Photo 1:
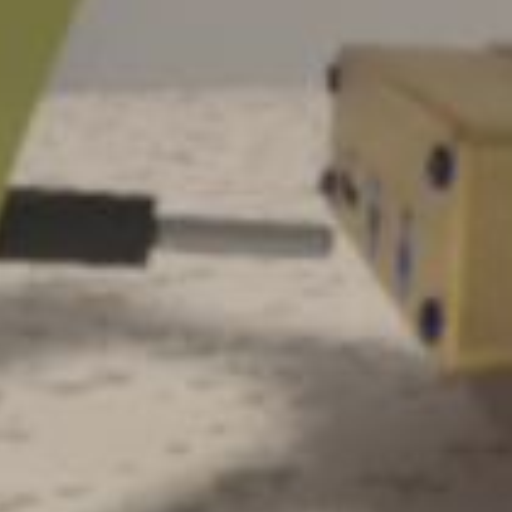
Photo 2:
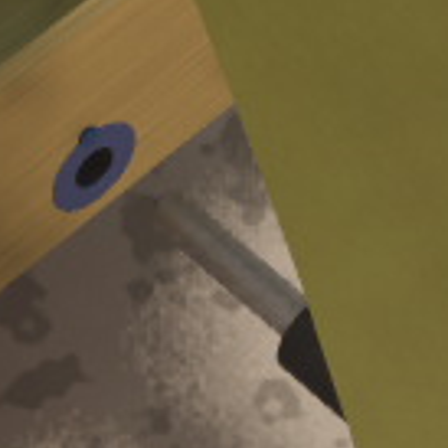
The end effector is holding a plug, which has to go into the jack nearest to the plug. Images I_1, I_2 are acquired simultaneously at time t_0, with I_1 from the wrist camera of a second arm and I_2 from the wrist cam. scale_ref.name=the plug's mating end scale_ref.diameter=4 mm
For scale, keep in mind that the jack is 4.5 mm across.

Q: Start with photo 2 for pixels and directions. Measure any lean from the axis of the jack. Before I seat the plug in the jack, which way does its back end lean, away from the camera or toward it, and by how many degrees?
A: Toward the camera, by 5 degrees.
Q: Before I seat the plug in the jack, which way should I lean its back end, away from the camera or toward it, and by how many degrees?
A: Away from the camera, by 5 degrees.
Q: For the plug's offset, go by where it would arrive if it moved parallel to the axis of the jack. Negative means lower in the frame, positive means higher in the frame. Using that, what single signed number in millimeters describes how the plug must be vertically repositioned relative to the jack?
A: -1.7 mm
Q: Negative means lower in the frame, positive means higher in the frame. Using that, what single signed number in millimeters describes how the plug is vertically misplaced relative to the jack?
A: +1.7 mm
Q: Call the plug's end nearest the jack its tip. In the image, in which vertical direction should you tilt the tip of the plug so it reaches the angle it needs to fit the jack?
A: Up
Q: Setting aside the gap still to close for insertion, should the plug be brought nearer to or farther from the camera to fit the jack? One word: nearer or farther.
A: farther
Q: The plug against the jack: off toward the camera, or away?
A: toward the camera
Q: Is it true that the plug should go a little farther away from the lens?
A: Yes
